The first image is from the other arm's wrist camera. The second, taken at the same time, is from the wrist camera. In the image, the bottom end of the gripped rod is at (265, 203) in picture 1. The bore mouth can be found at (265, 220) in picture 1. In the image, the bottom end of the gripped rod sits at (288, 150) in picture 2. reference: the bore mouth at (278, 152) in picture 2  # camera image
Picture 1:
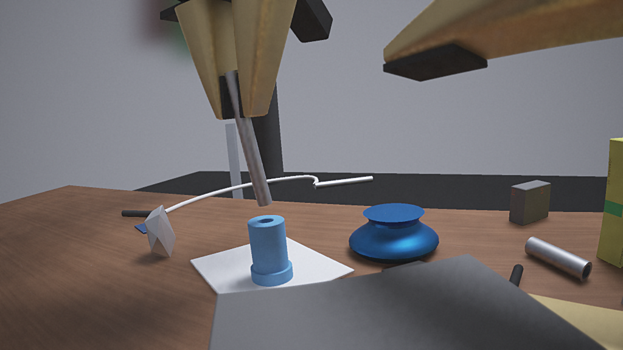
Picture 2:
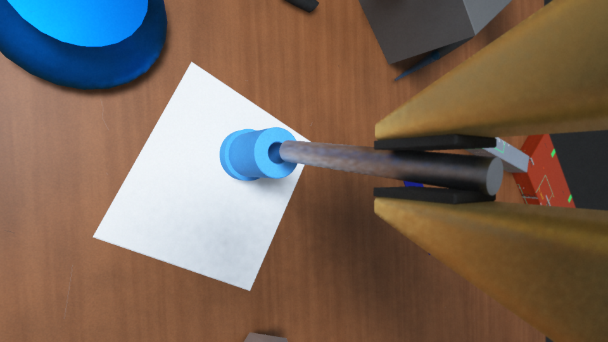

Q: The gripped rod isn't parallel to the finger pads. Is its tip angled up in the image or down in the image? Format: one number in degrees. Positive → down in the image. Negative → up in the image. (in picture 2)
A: -6
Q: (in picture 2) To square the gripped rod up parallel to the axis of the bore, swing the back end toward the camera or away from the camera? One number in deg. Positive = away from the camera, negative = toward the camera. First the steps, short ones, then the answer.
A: Tip at (288, 150)
50 mm back along its center line: (391, 163)
If it were straight, that would be at (379, 143)
The difference has a component of 12.8 px away from the camera
At about 2.51 px/mm, that's 12.8 / 2.51 = 5.1 mm
Its back end leans asin(5.1 / 50) = 6° that way, so its tip points toward the camera
Final answer: -6
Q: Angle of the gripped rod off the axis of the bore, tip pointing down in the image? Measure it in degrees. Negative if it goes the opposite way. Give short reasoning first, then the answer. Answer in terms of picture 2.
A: Tip at (288, 150)
50 mm back along its center line: (391, 163)
If it were straight, that would be at (379, 143)
The difference has a component of 20.8 px down in the image
At about 3.53 px/mm, that's 20.8 / 3.53 = 5.9 mm
Its back end leans asin(5.9 / 50) = 7° that way, so its tip points up in the image
Final answer: -7
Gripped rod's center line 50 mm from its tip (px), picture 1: (243, 120)
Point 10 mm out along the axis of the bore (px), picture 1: (263, 204)
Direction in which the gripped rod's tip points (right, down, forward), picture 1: [0.22, 0.95, 0.23]
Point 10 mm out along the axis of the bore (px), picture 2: (290, 152)
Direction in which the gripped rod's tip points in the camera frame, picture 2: [-0.62, -0.12, 0.77]
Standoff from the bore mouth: 10.0 mm
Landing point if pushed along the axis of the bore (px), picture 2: (276, 151)
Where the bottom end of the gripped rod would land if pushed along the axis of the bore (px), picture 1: (267, 220)
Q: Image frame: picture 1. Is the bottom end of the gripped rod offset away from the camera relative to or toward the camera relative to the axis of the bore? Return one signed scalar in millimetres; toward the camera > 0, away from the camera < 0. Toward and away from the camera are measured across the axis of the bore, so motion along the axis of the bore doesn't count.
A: -0.4
